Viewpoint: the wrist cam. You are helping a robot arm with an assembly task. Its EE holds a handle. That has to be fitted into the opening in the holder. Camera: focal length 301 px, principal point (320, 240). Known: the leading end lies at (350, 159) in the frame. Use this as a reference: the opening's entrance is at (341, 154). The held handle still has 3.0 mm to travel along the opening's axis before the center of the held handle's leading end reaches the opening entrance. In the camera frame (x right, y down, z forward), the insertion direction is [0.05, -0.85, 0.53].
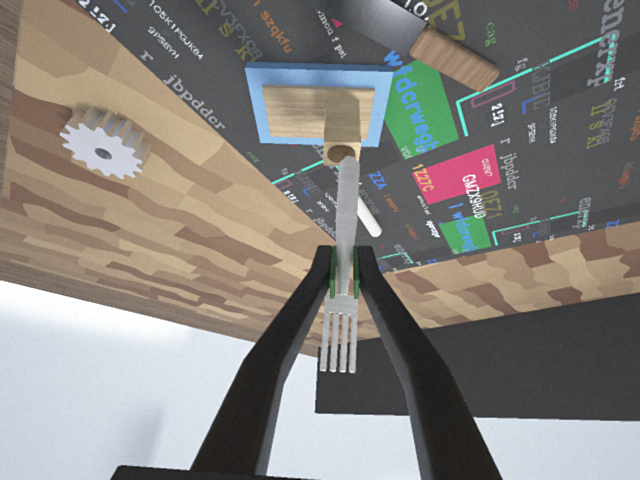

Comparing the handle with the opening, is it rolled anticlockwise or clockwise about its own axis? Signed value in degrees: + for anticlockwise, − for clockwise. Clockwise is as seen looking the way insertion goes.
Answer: -23
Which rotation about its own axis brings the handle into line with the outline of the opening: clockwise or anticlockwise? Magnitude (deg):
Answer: 23° anticlockwise
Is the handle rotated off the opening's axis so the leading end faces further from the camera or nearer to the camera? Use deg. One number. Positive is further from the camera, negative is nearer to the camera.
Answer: -12
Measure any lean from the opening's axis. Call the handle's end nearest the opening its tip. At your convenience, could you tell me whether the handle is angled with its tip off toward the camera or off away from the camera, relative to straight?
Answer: Toward
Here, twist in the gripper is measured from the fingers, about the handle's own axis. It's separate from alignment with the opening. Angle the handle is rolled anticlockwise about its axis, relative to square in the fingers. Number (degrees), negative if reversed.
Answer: -27
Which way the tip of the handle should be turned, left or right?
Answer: It should be turned to the left.
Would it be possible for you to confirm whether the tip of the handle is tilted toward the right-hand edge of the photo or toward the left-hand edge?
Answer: It is tilted toward the right-hand edge.
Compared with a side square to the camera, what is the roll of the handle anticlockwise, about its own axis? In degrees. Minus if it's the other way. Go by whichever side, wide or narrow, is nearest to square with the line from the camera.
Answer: -26
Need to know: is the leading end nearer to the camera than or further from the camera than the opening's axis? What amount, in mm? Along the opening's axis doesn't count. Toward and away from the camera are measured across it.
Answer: 1.3 mm further
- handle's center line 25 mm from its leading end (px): (348, 194)
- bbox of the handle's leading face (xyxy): [344, 156, 356, 162]
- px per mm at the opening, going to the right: 1.6
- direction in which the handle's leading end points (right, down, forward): [0.08, -0.94, 0.34]
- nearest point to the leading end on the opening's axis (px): (341, 157)
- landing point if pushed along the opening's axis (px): (350, 155)
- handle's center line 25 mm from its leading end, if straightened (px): (350, 189)
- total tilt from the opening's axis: 12°
